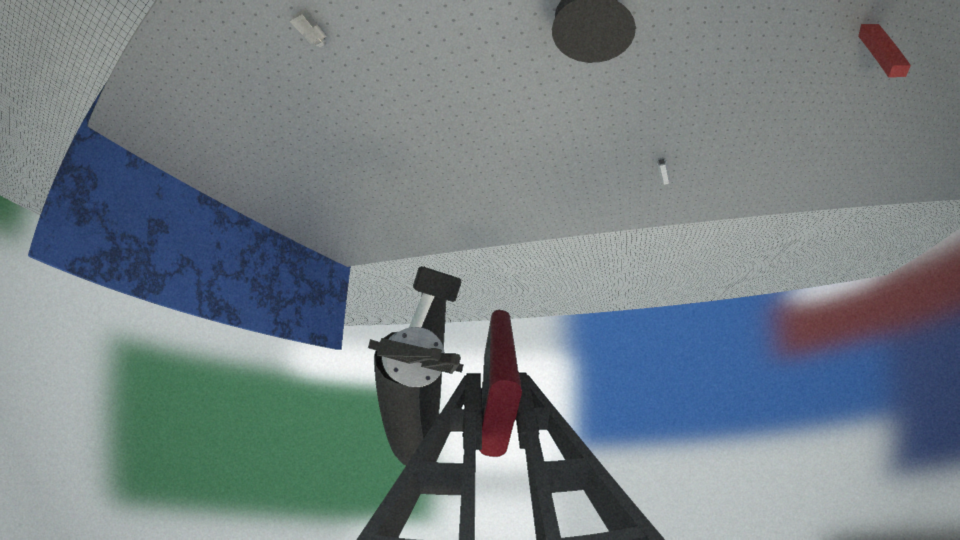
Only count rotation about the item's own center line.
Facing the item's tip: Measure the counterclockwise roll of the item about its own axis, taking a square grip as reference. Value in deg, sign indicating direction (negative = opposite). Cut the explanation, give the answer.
9.3
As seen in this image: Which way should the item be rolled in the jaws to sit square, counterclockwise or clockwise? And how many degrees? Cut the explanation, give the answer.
counterclockwise, 9.3°
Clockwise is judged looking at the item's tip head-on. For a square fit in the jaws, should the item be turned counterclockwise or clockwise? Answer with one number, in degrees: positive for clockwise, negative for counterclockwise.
9.3
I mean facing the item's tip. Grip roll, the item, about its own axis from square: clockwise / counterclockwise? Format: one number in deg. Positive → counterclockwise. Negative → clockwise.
9.3
